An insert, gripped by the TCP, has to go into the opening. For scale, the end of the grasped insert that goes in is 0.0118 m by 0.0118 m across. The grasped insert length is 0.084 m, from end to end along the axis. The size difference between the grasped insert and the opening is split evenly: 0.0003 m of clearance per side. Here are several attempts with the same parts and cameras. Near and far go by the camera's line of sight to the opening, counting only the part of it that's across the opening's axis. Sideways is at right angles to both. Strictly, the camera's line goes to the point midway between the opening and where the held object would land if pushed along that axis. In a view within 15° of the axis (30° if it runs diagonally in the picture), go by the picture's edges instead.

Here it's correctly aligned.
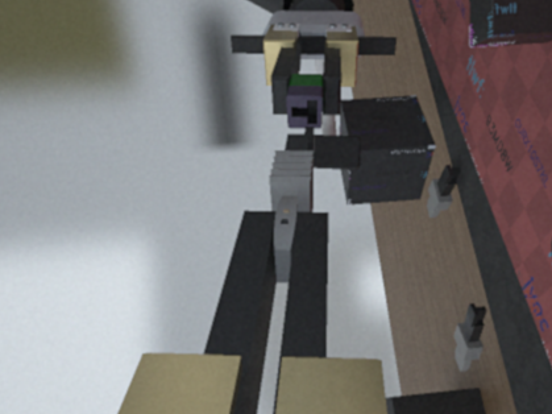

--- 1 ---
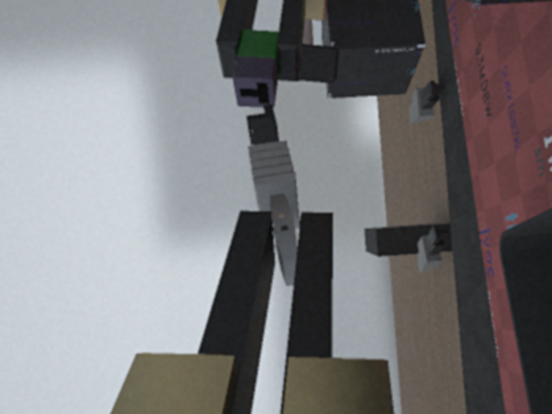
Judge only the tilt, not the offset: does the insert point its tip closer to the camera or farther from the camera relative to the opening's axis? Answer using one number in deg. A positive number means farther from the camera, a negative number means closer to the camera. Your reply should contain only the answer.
16
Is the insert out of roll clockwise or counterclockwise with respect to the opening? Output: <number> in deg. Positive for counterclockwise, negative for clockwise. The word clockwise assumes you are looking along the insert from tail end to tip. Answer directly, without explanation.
2
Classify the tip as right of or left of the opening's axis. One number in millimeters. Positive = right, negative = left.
4.1
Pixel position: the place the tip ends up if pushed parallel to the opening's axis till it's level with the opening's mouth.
(263, 94)
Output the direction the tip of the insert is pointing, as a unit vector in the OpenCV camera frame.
[-0.21, -0.70, 0.69]

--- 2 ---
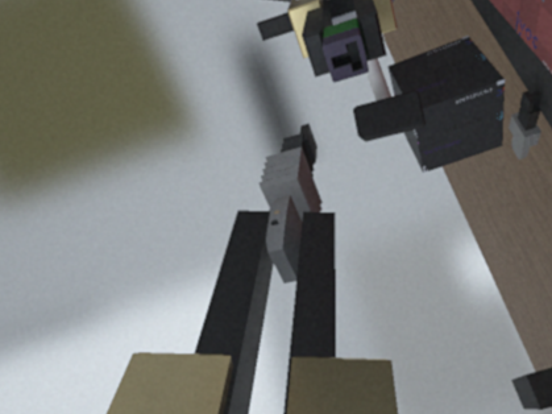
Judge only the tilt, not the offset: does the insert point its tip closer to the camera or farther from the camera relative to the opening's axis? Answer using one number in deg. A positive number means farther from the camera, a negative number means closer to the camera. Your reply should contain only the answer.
0
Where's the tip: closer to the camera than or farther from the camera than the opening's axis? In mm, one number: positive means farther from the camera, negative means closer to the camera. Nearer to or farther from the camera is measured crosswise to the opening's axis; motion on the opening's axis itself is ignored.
29.2
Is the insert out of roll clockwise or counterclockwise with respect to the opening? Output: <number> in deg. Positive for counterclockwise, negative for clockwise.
0
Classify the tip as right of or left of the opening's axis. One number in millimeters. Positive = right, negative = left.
-18.6
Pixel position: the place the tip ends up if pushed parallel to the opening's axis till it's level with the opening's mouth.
(303, 117)
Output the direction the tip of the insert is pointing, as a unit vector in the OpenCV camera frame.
[0.03, -0.59, 0.81]

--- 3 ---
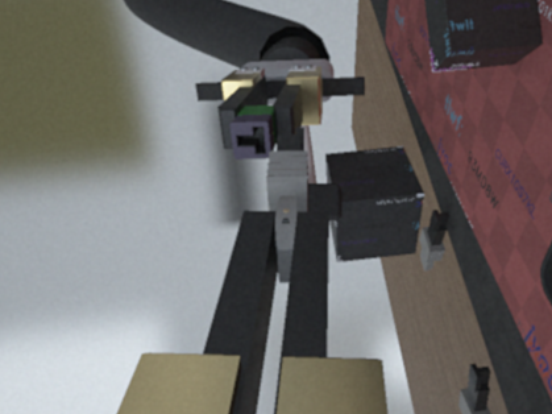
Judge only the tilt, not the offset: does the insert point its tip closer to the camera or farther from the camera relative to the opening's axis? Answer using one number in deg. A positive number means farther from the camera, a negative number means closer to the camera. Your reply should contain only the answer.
-7
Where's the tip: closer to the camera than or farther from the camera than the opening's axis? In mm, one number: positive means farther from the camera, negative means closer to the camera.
-10.2
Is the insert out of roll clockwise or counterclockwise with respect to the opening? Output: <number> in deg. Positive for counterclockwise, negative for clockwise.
-3
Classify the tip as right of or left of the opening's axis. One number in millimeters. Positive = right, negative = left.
16.3
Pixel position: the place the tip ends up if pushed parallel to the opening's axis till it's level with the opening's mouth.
(291, 137)
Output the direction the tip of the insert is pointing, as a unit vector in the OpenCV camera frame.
[-0.03, -0.58, 0.81]

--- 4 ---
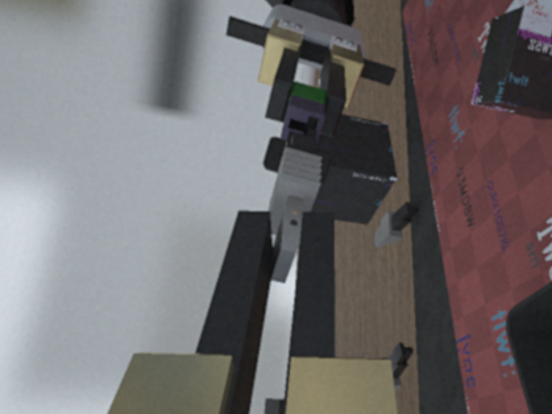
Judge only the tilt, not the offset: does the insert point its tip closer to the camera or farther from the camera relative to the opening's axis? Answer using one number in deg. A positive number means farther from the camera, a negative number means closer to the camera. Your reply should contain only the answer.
0
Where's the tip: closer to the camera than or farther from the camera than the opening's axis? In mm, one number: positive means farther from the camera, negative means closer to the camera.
0.2
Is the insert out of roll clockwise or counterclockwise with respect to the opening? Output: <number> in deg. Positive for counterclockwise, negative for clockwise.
0
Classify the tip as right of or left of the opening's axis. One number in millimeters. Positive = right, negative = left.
0.0
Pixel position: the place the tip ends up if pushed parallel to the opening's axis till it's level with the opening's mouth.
(302, 127)
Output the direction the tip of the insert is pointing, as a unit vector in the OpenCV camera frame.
[0.03, -0.59, 0.81]
